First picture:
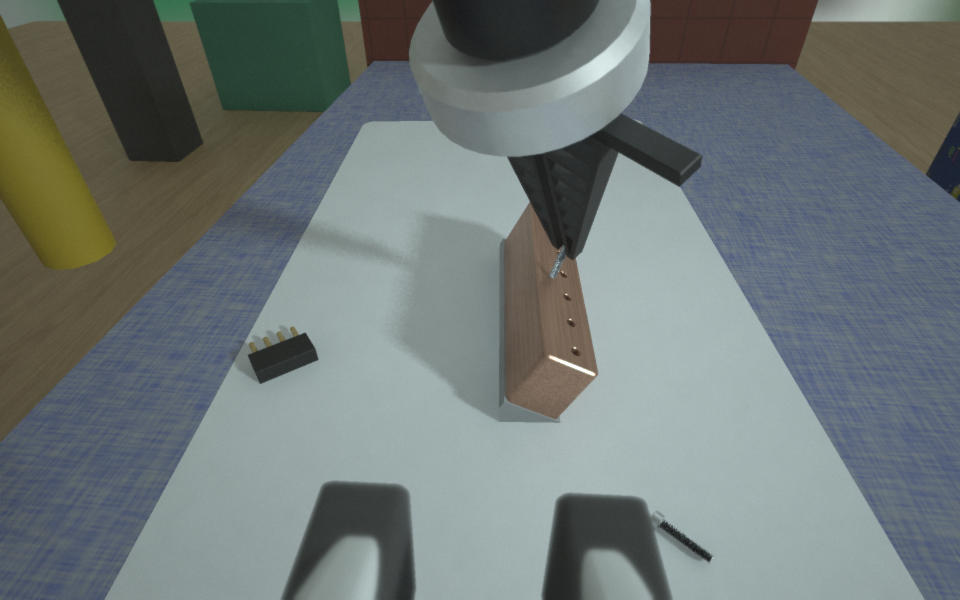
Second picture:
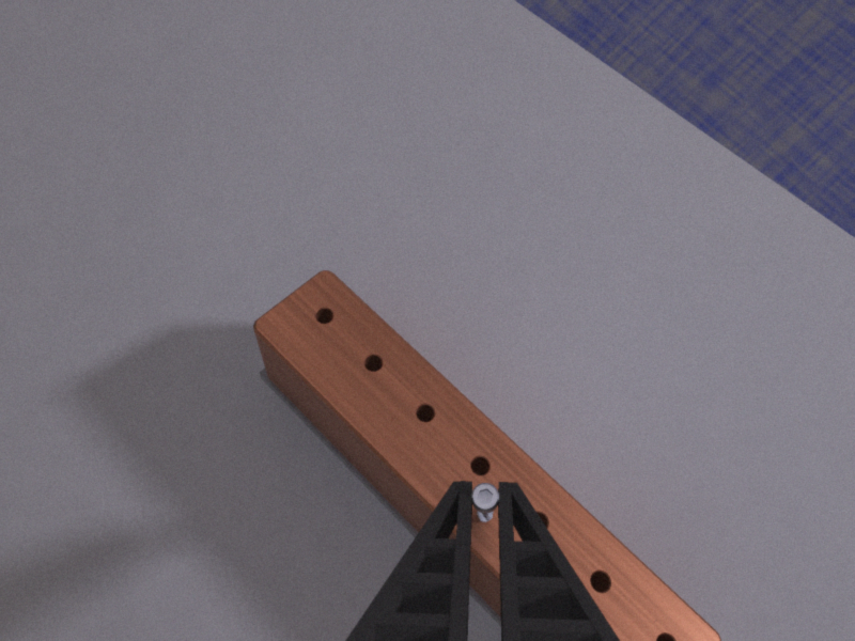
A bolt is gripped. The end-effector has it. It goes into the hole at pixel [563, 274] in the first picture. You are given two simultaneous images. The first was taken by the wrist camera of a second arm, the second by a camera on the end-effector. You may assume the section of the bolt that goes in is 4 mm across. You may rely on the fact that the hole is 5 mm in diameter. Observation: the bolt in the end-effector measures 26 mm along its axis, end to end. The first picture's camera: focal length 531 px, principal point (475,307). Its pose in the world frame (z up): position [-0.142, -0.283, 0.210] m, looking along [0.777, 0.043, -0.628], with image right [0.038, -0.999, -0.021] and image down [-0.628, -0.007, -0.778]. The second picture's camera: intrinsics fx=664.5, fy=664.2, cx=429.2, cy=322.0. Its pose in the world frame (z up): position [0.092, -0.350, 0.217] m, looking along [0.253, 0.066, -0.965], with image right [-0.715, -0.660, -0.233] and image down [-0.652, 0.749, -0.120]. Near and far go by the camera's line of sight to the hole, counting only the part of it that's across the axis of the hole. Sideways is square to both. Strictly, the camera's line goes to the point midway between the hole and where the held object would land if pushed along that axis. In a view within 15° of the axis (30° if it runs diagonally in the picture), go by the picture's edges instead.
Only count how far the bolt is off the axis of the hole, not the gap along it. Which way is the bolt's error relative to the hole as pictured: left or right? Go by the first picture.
Left
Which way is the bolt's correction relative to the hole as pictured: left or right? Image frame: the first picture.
Right
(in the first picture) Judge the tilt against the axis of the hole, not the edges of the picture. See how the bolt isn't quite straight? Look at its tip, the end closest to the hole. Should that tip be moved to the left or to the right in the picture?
Left
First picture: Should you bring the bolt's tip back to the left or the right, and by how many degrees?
The left, 10°
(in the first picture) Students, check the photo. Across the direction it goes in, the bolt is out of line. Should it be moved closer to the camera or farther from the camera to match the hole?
Farther
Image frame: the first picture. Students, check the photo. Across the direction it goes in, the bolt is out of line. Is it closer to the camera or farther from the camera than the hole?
Closer
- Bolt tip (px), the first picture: (552,276)
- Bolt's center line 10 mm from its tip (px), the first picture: (559,260)
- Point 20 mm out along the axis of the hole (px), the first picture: (583,247)
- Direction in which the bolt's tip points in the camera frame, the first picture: [-0.30, 0.79, 0.53]
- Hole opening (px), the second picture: (480,465)
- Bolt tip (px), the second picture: (485,514)
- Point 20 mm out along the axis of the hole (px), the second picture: (494,443)
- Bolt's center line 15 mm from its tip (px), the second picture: (485,504)
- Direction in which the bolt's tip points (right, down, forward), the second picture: [0.07, 0.42, 0.91]
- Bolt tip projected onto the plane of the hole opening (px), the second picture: (484,515)
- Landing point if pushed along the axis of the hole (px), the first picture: (551,278)
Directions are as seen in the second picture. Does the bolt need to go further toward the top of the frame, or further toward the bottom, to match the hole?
Further toward the top
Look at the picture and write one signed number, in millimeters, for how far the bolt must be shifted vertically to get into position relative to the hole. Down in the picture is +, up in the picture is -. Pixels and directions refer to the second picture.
-13 mm
